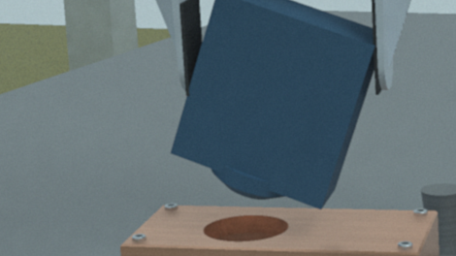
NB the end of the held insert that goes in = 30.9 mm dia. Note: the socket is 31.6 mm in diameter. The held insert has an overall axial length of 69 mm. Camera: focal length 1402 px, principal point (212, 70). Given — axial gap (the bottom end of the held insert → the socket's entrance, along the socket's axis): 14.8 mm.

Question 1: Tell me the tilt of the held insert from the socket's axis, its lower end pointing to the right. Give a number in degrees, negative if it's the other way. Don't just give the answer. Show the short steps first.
Lower end at (248, 188)
50 mm back along its center line: (287, 62)
If it were straight, that would be at (240, 54)
The difference has a component of 46.4 px to the right
At about 2.8 px/mm, that's 46.4 / 2.8 = 16.6 mm
Its top leans asin(16.6 / 50) = 19° that way, so its lower end points to the left
Final answer: -19
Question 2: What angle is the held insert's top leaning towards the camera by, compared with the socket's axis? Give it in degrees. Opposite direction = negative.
+6
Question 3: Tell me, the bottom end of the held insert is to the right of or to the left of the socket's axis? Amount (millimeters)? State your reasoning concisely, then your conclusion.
Lower end at (248, 188), socket at (245, 228)
Gap along the axis ≈ 14.8 mm
Pushed straight in, it lands at (250, 227)
Its miss has a component of 5.0 px to the right
Scale that way ≈ 2.72 px/mm
Offset = 5.0 / 2.72 = 1.8 mm
Final answer: right, 1.8 mm
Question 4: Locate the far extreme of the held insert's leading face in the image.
(248, 179)
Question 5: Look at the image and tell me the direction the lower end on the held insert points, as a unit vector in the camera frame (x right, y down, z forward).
[-0.27, 0.92, 0.28]
